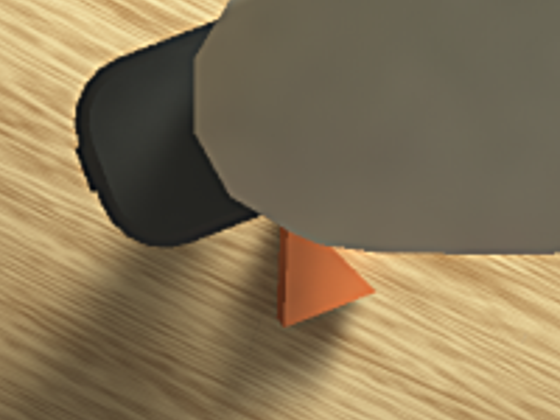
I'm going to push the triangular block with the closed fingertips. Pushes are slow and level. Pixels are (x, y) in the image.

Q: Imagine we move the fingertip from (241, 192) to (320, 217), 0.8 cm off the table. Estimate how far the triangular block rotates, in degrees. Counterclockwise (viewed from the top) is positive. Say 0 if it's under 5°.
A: -39
